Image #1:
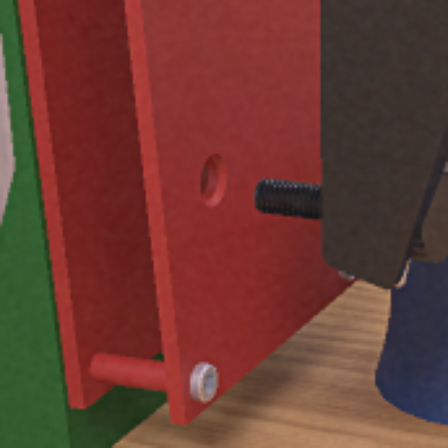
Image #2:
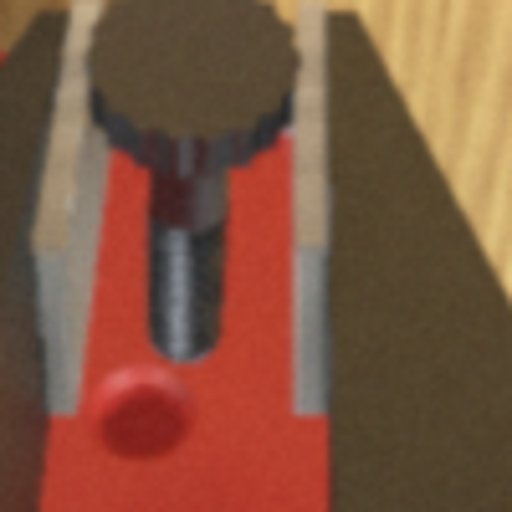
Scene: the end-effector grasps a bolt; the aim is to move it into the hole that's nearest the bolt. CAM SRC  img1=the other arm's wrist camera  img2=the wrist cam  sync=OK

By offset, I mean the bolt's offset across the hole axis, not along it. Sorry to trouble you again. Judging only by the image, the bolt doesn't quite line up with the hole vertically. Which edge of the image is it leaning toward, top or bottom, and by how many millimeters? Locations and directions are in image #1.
Bottom, 1.7 mm
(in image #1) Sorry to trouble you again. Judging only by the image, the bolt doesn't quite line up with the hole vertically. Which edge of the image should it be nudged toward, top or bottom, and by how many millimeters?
Top, 1.7 mm
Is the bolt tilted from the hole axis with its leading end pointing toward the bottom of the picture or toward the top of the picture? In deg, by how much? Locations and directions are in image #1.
Up, 1 deg
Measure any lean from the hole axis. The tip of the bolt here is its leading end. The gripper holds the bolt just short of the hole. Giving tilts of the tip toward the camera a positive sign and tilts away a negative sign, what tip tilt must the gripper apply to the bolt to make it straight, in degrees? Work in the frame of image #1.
+3°
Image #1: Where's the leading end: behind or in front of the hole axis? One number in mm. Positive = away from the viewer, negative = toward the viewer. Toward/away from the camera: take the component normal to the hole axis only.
-3.5
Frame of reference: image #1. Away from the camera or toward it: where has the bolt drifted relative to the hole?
Toward it
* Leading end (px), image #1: (262, 195)
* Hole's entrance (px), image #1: (213, 180)
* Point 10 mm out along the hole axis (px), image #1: (265, 185)
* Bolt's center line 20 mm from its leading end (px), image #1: (368, 208)
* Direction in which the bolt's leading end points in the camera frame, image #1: [-0.87, -0.09, 0.49]
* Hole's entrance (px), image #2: (142, 413)
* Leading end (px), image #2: (184, 333)
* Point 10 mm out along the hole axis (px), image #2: (134, 344)
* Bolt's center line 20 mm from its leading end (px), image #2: (189, 175)
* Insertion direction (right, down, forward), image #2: [0.00, 0.63, 0.77]
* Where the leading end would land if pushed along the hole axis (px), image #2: (190, 411)
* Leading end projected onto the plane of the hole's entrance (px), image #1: (202, 189)
